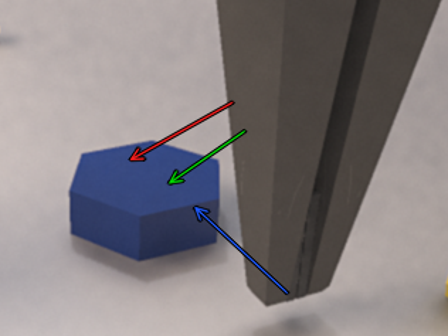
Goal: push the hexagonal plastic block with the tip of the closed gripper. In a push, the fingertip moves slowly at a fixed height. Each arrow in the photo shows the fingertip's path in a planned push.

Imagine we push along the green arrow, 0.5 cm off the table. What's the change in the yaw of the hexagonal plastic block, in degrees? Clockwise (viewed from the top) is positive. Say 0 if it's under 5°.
0
